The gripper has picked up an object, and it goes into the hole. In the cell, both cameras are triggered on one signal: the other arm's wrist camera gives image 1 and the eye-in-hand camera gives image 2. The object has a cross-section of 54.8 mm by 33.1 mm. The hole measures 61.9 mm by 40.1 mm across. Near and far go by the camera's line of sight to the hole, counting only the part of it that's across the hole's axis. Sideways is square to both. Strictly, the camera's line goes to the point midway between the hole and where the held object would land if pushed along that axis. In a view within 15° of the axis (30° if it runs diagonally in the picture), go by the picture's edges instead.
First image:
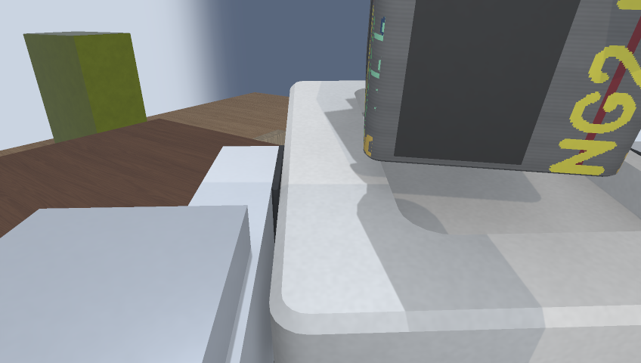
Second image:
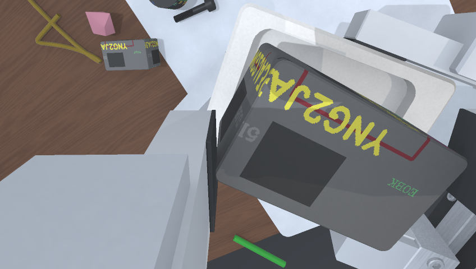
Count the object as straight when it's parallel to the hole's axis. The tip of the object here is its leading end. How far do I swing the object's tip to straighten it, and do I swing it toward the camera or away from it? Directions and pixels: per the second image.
3°, away from the camera
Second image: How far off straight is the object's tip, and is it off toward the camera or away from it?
3°, toward the camera
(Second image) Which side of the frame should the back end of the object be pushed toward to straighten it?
Left
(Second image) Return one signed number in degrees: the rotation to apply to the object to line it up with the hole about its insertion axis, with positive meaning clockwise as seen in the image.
-8
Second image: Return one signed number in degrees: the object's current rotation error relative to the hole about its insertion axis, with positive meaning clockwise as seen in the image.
8
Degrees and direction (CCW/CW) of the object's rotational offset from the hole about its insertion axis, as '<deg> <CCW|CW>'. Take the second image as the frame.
8 CW
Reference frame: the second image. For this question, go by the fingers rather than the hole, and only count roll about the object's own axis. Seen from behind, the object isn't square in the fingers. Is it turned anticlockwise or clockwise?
clockwise
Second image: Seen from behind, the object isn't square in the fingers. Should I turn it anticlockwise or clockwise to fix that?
anticlockwise
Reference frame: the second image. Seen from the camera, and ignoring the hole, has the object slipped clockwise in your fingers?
Yes
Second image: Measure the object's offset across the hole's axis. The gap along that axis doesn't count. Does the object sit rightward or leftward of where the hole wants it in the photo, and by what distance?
Leftward, 5 mm
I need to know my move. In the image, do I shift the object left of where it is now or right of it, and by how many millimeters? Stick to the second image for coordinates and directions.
Right of it, 5 mm
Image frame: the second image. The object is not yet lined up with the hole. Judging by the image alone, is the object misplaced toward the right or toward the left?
Toward the left
